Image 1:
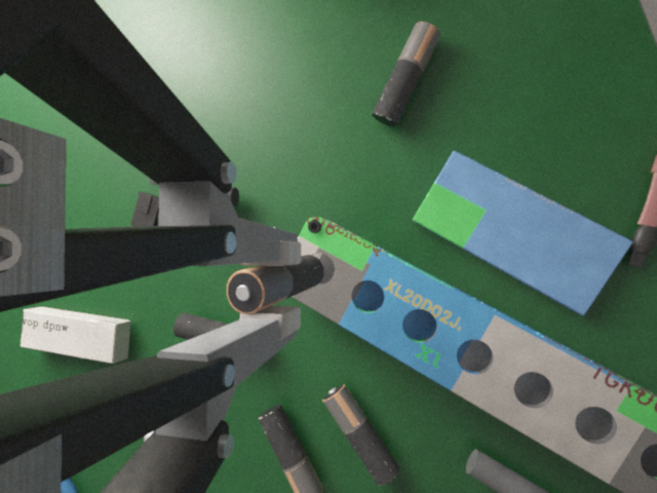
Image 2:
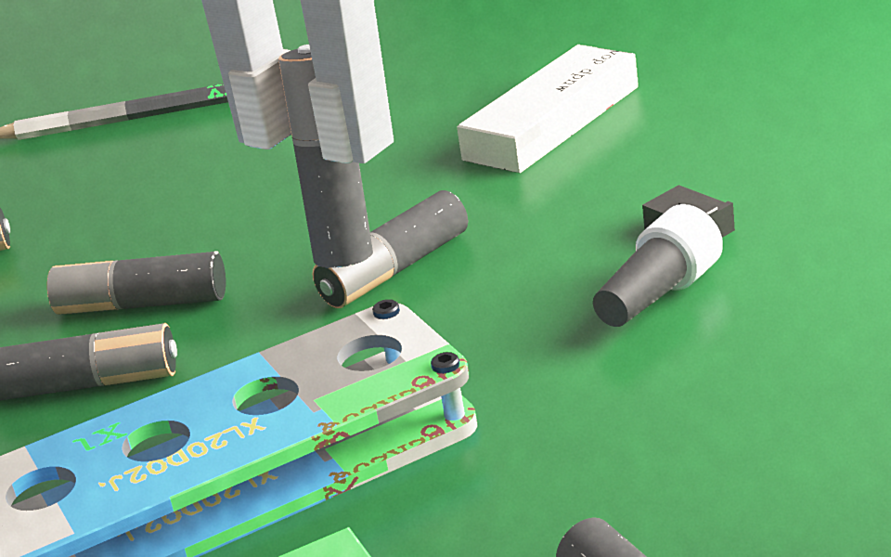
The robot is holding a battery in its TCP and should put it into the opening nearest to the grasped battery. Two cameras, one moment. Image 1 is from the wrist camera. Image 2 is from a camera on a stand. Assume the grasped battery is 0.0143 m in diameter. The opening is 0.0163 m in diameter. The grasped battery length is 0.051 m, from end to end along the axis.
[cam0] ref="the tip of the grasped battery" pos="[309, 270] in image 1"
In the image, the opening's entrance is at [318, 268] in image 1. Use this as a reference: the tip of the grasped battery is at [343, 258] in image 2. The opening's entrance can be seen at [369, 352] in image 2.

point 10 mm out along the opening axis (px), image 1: [313, 269]
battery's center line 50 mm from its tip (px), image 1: [244, 292]
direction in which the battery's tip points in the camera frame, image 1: [0.37, -0.08, 0.93]
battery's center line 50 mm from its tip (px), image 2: [309, 51]
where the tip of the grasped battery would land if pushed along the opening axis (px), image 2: [364, 359]
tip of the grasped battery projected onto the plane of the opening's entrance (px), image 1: [324, 268]
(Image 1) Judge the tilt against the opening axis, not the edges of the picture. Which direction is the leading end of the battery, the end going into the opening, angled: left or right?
right
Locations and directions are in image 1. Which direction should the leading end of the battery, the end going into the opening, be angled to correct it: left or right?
left
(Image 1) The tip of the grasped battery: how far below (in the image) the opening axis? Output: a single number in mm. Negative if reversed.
0
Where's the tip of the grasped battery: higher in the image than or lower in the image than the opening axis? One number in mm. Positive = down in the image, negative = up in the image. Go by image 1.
0
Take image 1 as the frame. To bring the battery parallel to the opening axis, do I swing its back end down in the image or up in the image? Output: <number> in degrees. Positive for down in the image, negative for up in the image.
-5.2
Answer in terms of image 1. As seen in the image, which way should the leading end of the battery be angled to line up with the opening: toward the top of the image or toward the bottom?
bottom
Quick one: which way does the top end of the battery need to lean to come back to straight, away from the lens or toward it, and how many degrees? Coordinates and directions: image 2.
Toward the lens, 10.0°
